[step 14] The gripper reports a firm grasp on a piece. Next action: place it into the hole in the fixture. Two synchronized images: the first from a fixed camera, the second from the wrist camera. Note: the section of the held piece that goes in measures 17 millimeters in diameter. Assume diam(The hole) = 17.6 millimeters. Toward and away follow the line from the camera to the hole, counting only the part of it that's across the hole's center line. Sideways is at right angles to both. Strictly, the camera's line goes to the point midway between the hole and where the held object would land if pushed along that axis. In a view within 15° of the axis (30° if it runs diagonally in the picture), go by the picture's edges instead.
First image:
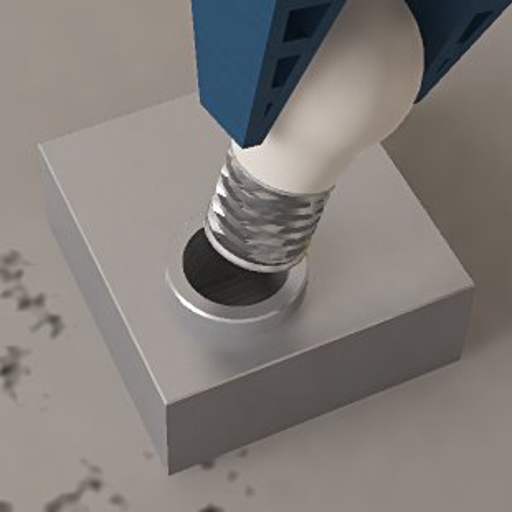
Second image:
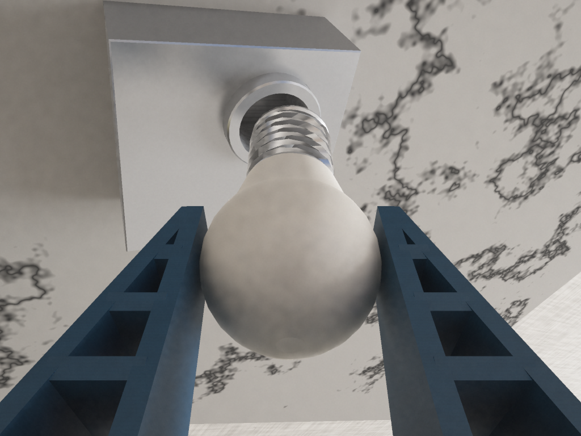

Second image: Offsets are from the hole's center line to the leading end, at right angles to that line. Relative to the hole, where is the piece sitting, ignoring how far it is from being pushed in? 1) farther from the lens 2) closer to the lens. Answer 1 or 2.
2
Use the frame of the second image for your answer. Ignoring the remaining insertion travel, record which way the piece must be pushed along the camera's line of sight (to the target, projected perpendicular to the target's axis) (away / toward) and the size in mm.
Away, 4 mm
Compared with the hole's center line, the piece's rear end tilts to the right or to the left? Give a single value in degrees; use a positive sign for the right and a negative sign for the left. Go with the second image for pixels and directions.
-17
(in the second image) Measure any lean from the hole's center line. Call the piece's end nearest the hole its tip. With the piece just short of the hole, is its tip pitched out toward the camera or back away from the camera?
Back away from the camera
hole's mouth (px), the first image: [236, 261]
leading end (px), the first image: [254, 236]
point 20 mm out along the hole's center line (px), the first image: [238, 184]
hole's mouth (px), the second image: [275, 128]
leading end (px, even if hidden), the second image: [290, 138]
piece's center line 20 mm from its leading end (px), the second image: [290, 201]
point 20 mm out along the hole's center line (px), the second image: [305, 178]
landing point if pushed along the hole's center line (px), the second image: [274, 112]
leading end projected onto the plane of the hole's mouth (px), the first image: [252, 277]
